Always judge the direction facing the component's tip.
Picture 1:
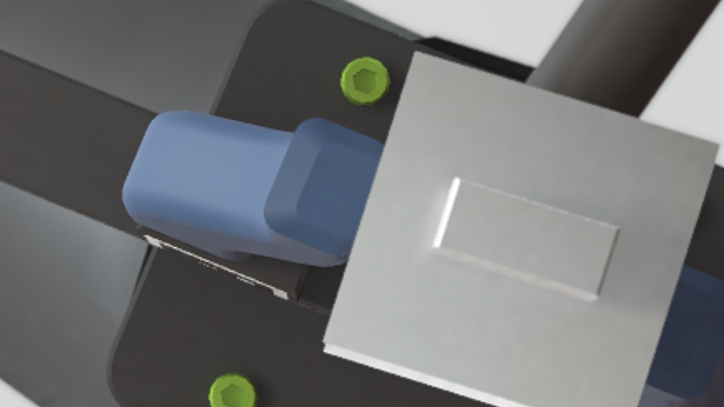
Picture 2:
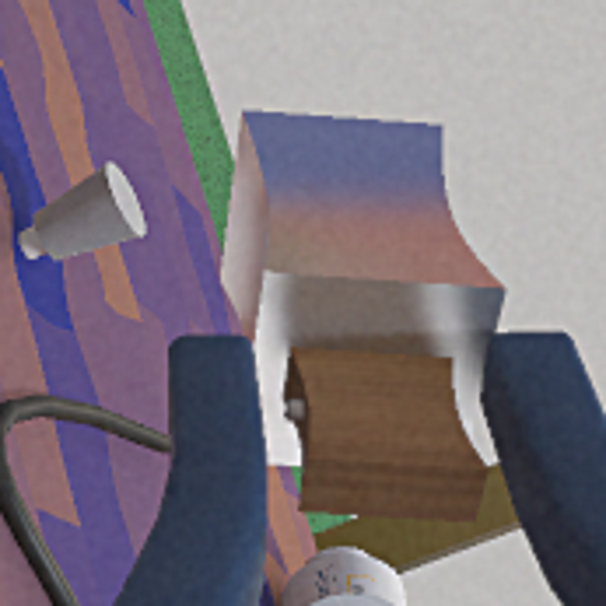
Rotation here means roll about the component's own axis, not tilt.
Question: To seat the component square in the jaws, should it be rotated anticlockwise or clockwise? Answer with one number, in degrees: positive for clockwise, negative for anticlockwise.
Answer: 5

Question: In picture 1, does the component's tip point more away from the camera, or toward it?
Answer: toward
